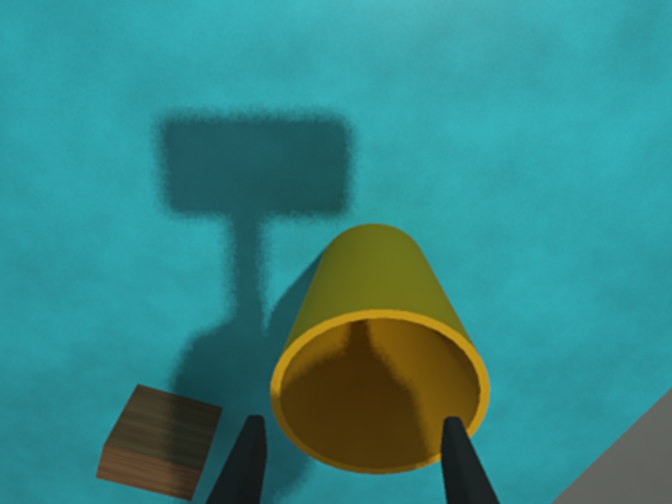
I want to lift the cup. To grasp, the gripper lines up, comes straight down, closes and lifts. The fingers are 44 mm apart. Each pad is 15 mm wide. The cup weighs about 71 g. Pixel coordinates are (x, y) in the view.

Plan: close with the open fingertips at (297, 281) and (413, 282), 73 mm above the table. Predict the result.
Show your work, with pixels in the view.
Way in: a finger hits the cup at (426, 315).
Answer: A finger hits the cup on the way in.
